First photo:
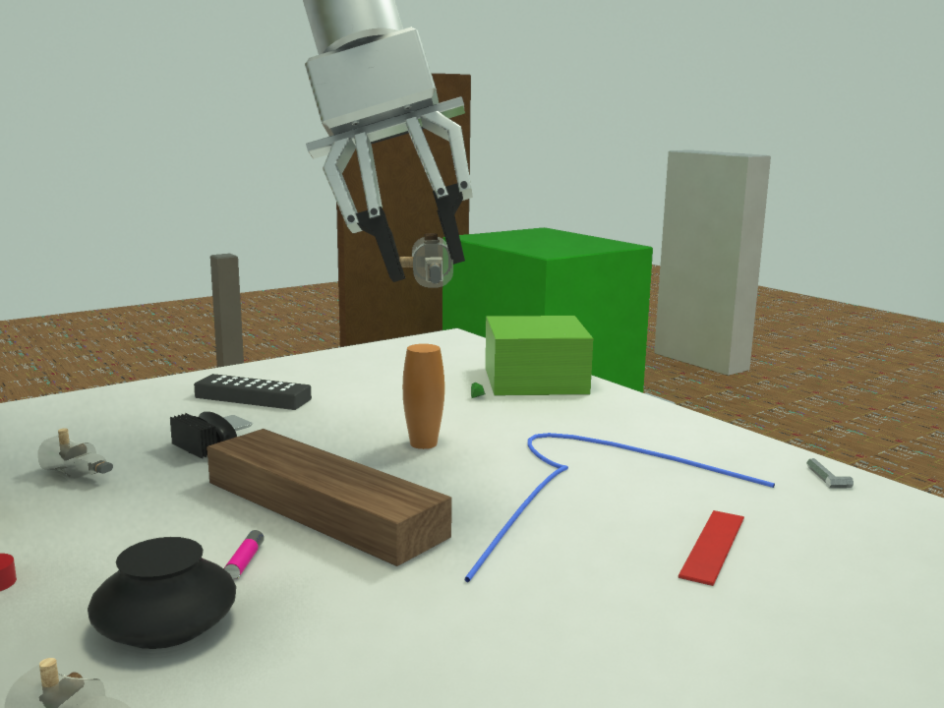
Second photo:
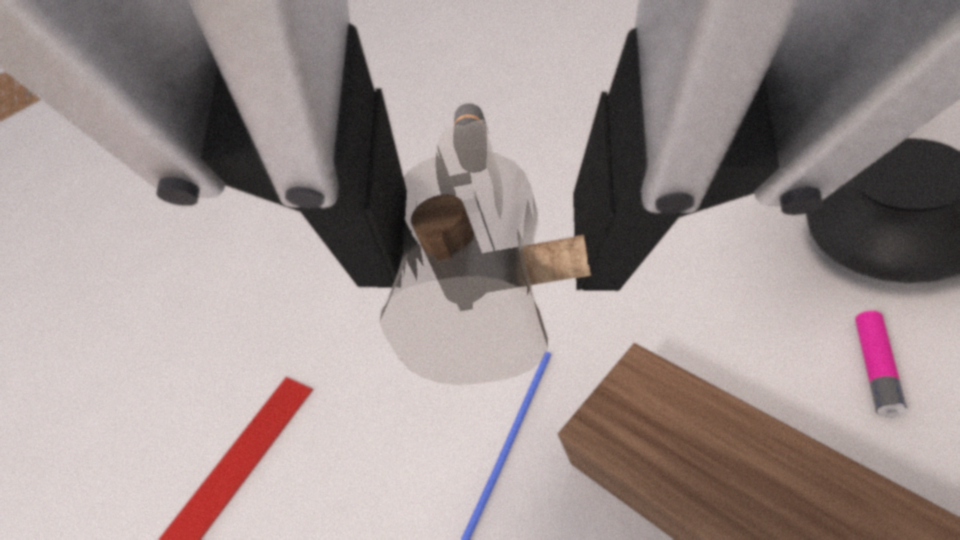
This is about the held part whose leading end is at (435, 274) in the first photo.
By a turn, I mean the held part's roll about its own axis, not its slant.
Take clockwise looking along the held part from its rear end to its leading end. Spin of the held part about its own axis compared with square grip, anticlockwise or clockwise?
anticlockwise
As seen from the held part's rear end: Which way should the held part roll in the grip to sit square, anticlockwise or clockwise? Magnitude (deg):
15° clockwise
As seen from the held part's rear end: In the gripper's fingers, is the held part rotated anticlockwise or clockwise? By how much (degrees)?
15° anticlockwise
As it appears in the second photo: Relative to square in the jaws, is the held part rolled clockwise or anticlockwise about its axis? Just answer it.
anticlockwise
